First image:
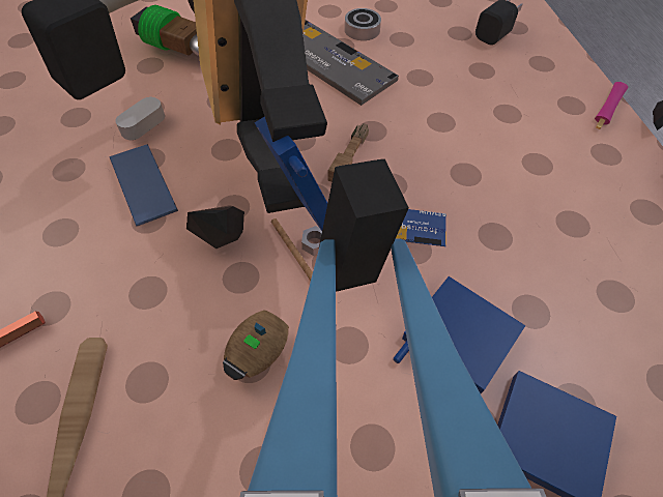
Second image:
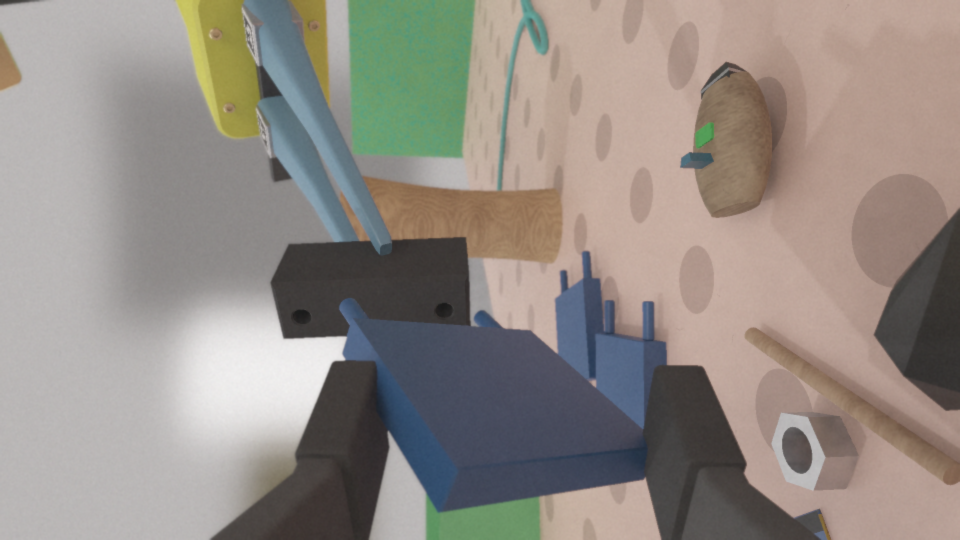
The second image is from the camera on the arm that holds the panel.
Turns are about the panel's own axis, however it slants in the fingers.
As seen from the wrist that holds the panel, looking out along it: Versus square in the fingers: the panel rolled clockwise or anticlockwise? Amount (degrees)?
24° clockwise

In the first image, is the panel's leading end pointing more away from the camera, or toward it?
Toward
